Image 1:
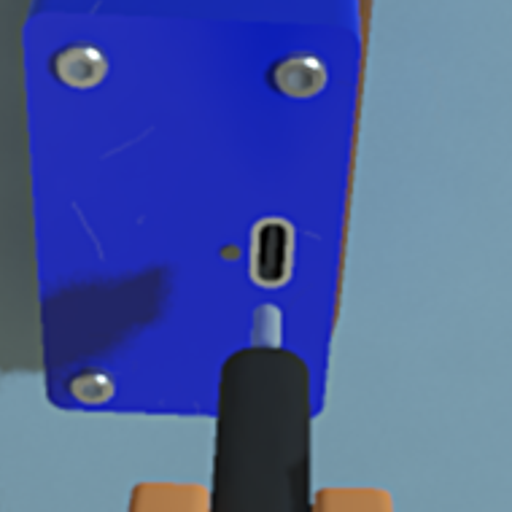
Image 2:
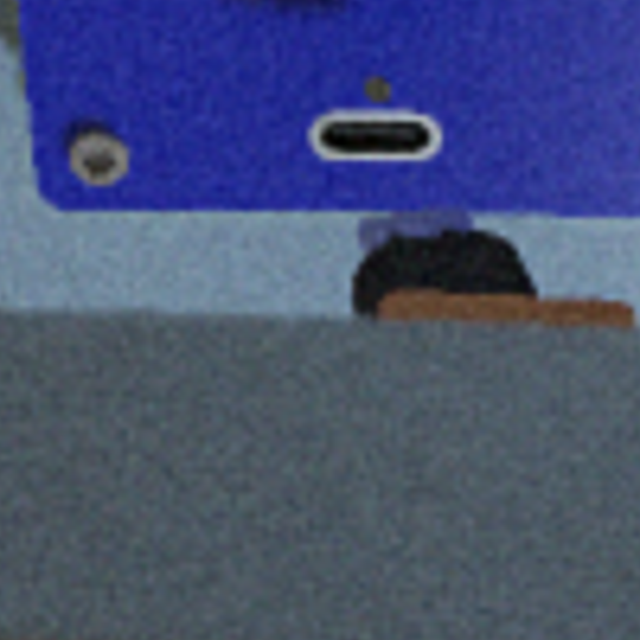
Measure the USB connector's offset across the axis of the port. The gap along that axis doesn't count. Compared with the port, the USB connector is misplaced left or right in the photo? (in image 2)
Right
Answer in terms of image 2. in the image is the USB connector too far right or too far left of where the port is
too far right
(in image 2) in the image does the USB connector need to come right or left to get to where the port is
left
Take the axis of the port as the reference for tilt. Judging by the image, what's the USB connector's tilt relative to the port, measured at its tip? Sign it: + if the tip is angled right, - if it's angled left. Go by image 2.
-9°
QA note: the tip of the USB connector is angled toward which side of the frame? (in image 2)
Left
